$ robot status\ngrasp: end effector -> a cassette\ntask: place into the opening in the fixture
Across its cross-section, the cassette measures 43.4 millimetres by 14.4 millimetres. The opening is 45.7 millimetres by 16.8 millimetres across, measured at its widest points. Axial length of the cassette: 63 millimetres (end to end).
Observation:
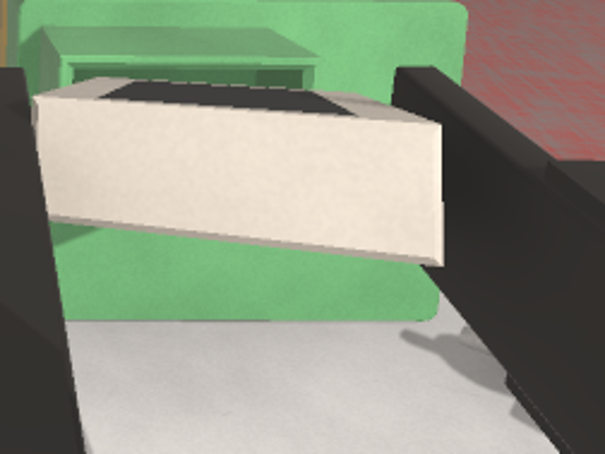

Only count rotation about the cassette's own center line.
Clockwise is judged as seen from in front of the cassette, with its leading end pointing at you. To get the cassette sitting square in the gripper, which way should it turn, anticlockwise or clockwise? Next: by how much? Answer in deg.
3° clockwise
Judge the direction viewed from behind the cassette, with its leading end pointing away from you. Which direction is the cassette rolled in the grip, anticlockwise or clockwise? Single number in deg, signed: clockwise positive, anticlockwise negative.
3
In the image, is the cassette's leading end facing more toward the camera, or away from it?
Away
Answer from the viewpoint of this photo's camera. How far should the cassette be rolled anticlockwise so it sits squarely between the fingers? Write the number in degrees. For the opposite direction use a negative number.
3
